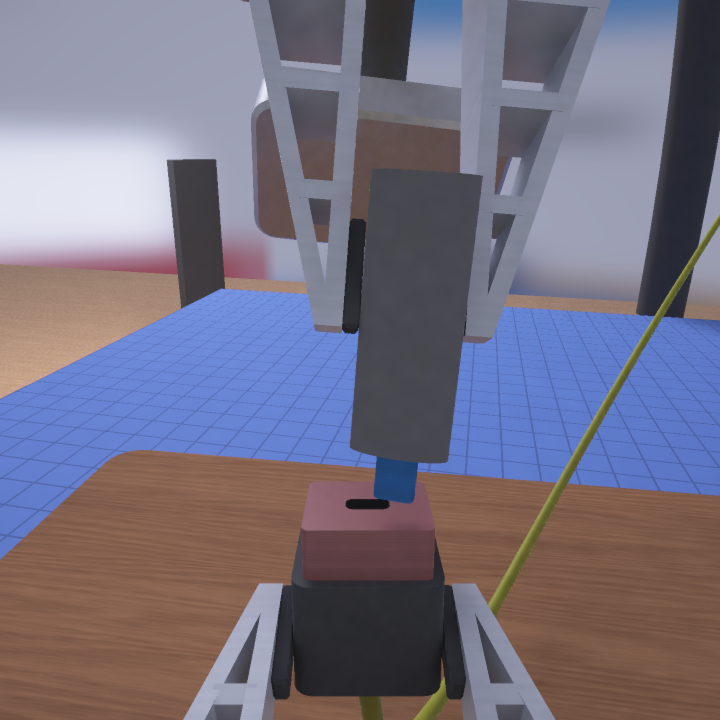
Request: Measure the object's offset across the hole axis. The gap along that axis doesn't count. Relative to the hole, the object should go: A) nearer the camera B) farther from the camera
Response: B

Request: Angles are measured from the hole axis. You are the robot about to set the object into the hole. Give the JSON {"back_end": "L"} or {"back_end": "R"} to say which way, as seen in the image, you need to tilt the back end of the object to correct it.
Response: {"back_end": "L"}

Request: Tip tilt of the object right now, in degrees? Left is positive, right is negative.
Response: +4°

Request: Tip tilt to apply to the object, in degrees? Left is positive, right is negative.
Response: -4°

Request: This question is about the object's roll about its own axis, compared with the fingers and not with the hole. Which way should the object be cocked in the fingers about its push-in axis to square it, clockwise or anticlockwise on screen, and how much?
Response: anticlockwise, 12°

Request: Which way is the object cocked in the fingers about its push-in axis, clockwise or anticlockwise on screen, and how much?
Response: clockwise, 12°

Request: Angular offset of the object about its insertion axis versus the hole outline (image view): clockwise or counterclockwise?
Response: clockwise

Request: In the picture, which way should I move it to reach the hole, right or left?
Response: left
